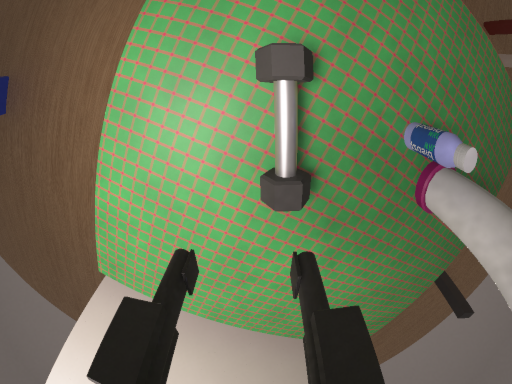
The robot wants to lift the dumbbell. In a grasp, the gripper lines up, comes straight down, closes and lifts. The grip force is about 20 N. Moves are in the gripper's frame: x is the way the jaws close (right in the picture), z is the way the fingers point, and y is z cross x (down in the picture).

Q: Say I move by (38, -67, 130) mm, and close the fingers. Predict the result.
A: It's held firmly, and lifts cleanly.

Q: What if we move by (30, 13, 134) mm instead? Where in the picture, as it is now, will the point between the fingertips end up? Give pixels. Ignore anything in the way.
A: (275, 192)

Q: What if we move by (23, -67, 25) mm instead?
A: (280, 151)

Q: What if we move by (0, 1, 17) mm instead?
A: (244, 247)

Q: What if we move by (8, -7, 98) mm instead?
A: (257, 189)
